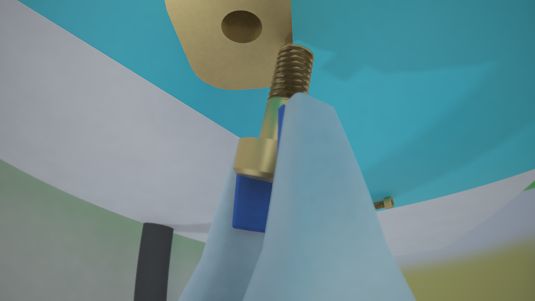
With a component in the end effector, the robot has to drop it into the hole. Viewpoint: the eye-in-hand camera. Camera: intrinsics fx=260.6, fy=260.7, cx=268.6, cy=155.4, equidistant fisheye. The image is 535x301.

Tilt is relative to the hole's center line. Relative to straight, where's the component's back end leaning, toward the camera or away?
It's leaning away from the camera.
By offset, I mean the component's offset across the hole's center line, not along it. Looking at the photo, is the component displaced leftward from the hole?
No
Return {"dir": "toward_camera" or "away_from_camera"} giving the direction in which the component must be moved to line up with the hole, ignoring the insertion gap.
{"dir": "toward_camera"}
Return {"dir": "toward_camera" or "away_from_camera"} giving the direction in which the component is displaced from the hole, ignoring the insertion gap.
{"dir": "away_from_camera"}
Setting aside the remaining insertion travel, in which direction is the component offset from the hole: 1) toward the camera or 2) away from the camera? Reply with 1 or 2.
2
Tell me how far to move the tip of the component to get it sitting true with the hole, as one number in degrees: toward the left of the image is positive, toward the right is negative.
9°
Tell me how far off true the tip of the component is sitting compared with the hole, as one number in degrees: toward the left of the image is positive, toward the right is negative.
-9°
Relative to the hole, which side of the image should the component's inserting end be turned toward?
Left
